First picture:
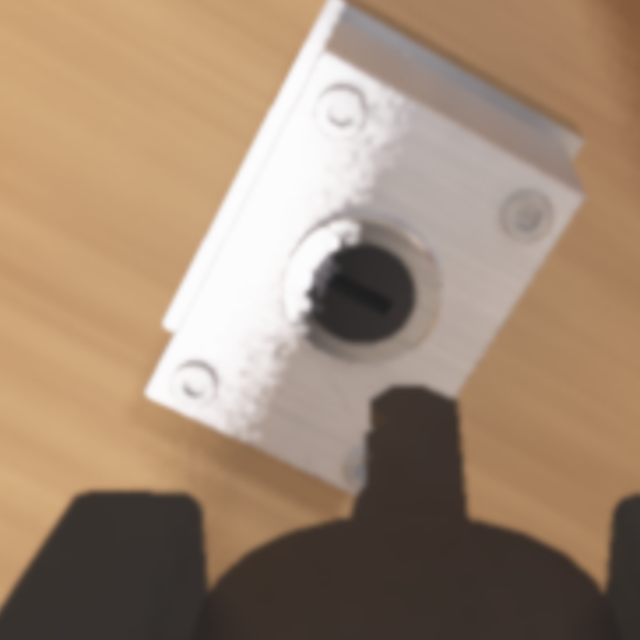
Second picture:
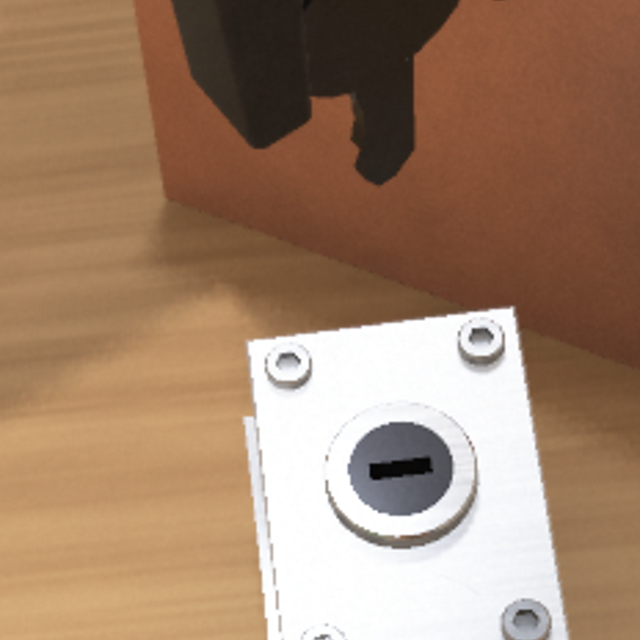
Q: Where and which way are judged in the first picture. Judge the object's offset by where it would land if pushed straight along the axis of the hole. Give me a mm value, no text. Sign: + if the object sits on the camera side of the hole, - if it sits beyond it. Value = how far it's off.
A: 12
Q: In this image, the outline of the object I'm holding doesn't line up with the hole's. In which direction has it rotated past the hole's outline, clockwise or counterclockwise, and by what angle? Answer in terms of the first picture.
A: Counterclockwise, 29°.
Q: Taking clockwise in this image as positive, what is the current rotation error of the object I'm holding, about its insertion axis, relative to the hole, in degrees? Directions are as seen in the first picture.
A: -29°
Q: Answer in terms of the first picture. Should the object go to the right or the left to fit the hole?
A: It should go to the left.
